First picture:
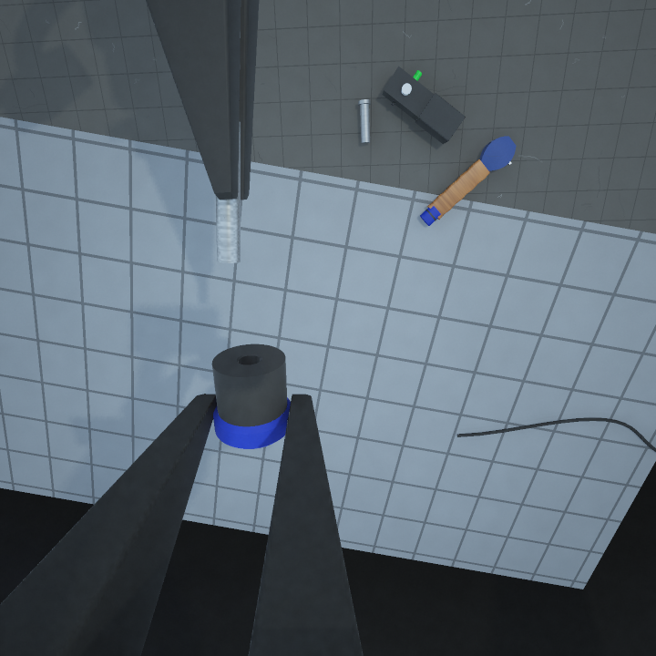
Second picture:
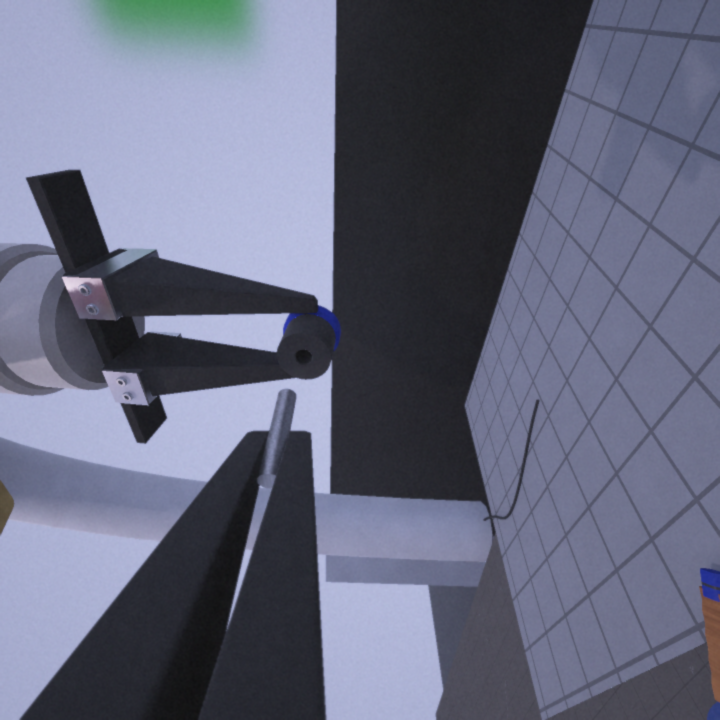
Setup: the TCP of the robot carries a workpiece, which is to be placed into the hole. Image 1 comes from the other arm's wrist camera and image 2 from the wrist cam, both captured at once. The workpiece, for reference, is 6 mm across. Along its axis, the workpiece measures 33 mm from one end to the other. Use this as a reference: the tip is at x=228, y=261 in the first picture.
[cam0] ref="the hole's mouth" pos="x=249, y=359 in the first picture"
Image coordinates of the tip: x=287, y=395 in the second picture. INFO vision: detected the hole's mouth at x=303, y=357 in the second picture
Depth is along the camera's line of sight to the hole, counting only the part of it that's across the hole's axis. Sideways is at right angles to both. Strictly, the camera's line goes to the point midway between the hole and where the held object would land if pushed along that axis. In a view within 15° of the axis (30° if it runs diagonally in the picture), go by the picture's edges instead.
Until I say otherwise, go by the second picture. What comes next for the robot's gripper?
Tilt the workpiece's tail end 5 degrees left and 2 degrees towards the camera, pivoting on its tip. Shift the workpiece 1.0 mm right and 3.3 mm away from the camera. Then push it straight in.
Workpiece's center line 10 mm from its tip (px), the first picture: x=228, y=221
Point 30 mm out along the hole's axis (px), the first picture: x=241, y=257
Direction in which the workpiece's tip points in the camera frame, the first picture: [-0.07, 0.95, 0.32]
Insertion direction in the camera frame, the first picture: [-0.01, 0.92, 0.38]
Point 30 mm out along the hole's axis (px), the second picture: x=287, y=406
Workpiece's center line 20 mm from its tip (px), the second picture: x=277, y=442
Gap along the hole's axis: 28.8 mm
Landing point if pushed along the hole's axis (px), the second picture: x=303, y=349
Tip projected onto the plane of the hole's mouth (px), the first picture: x=237, y=358
